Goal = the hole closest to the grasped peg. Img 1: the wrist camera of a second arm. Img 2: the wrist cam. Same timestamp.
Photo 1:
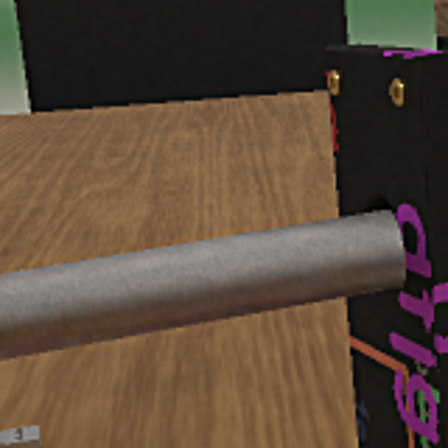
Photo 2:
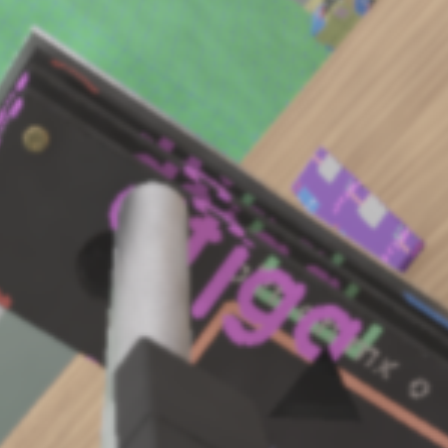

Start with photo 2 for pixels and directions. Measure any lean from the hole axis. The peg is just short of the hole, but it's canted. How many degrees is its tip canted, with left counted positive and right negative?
-4°
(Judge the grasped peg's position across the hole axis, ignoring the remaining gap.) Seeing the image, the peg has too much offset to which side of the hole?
The right
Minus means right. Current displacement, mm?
-7.2 mm
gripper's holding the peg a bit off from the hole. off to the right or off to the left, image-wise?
to the right
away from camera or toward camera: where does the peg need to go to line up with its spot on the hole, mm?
away from camera, 9.9 mm
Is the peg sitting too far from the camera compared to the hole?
No
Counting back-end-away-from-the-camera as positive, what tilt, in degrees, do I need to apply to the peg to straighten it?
-9 degrees
